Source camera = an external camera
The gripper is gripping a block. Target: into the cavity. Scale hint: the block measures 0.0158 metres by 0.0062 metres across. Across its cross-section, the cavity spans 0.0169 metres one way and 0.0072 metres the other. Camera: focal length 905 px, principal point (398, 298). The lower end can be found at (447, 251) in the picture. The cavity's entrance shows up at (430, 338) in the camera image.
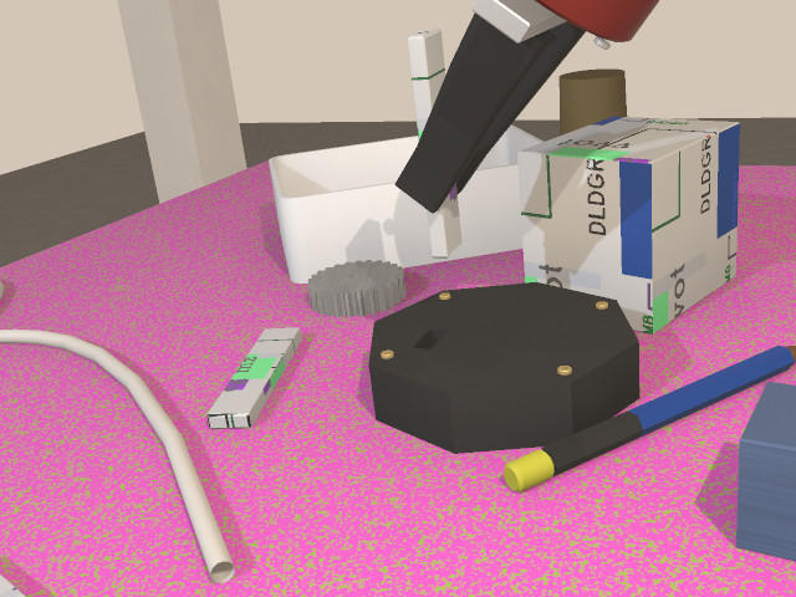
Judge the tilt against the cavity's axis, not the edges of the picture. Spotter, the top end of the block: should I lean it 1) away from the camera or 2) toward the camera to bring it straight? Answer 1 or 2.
1

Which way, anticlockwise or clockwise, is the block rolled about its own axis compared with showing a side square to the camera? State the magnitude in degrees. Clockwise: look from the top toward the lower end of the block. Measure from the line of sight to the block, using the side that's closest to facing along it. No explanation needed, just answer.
Clockwise, 22.4°

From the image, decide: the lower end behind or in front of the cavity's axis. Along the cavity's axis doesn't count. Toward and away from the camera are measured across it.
Behind

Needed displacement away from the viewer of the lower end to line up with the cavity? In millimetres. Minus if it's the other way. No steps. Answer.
-16.6

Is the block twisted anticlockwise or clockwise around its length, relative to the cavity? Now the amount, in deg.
Anticlockwise, 0.6°
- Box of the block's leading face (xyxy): [434, 243, 460, 258]
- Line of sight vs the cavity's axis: 66.4°
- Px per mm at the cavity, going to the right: 2.8
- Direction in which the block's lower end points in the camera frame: [0.12, 0.91, 0.39]
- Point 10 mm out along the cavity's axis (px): (427, 312)
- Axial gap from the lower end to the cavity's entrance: 26.5 mm
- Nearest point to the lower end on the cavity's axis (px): (423, 268)
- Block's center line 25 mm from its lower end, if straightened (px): (441, 183)
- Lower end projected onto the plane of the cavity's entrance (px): (453, 318)
